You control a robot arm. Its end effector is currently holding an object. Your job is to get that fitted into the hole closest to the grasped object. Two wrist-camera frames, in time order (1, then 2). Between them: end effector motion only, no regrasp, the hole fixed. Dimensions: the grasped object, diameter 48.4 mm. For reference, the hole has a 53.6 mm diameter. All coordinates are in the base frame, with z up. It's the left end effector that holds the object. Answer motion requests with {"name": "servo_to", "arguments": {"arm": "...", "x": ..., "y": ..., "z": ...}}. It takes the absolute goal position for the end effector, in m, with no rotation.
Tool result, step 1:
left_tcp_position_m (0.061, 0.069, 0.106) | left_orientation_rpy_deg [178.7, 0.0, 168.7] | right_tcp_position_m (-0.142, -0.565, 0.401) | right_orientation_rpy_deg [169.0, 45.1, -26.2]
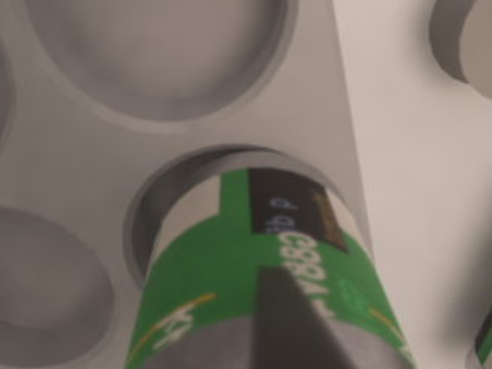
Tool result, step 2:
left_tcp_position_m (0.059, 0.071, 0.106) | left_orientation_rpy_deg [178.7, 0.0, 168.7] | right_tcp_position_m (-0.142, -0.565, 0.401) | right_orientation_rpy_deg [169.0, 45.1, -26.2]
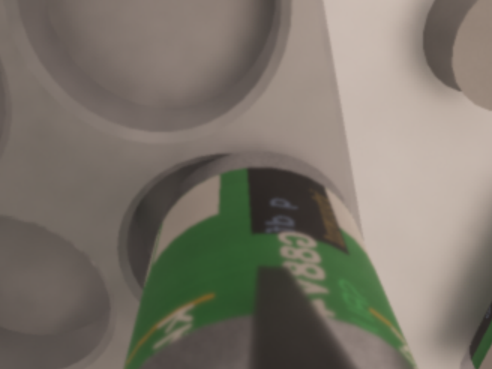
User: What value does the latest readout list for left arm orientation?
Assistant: [178.7, 0.0, 168.7]
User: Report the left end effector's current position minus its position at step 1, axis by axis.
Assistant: (-0.002, 0.002, 0.000)
